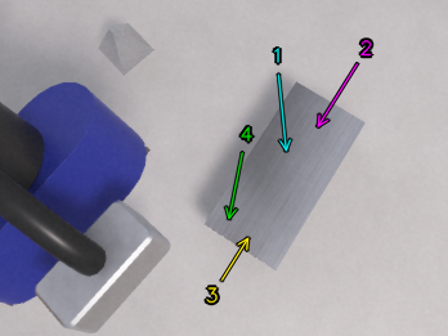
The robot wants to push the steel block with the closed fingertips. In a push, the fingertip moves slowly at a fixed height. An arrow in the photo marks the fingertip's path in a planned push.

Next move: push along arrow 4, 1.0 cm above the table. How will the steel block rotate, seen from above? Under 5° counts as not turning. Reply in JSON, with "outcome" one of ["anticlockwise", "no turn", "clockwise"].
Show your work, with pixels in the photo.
The push goes from (242, 152) to (229, 218).
In the photo, it goes mostly down.
The center of mass is at (285, 178).
The push's line passes left of the center of mass.
Pushing down, left of the center of mass, turns it counterclockwise.
Answer: {"outcome": "anticlockwise"}
